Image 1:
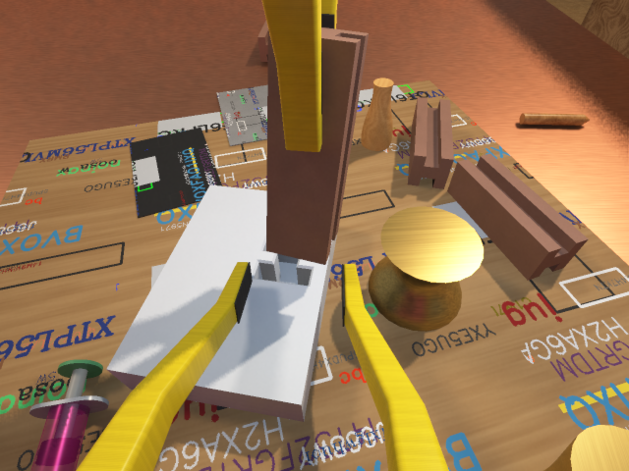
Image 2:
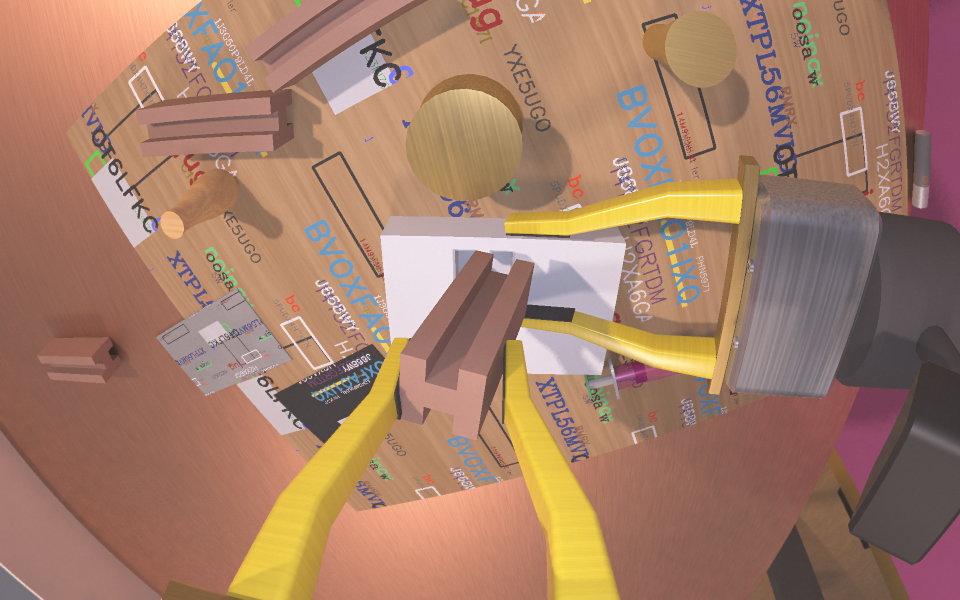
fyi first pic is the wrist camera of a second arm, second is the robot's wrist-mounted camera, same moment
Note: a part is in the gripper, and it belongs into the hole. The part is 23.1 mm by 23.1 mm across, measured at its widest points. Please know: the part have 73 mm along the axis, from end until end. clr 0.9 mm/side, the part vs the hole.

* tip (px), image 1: [304, 240]
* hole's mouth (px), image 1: [286, 258]
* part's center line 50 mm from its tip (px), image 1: [315, 115]
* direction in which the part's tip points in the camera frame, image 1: [-0.09, 0.80, 0.59]
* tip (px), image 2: [500, 283]
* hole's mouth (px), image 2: [483, 277]
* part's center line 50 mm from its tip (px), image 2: [464, 352]
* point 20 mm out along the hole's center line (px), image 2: [482, 301]
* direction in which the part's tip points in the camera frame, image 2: [0.25, -0.45, 0.86]
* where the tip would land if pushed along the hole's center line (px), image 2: [500, 256]
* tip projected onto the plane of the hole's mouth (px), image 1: [306, 274]
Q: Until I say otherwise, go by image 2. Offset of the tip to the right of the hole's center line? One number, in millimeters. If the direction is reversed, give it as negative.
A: +7.3
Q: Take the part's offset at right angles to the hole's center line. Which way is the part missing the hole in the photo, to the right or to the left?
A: It's missing it to the right.
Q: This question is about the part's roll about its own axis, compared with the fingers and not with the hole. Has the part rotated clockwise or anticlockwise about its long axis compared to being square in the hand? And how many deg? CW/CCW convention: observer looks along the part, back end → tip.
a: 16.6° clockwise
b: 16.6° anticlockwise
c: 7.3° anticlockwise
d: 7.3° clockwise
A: d
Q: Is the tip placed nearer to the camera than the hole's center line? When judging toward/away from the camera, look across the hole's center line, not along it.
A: yes
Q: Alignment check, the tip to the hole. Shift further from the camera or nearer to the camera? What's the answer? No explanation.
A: further
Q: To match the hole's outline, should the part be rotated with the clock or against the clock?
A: against
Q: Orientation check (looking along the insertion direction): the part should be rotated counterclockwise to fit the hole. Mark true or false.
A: True
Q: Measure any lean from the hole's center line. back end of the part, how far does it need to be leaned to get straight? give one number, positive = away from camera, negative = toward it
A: +3.9°
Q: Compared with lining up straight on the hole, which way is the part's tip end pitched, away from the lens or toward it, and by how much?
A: Away from the lens, 3.9°
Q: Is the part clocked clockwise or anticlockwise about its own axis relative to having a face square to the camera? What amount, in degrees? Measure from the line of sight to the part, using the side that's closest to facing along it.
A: anticlockwise, 17.1°
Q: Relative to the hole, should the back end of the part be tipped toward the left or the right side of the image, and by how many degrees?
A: Toward the right side, 13.1 degrees
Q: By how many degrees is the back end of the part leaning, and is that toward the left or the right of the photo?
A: 13.1°, toward the left.
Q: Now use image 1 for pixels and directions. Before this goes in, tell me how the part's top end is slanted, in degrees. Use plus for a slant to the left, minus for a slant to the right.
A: -7.3°
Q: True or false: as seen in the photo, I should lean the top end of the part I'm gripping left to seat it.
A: True
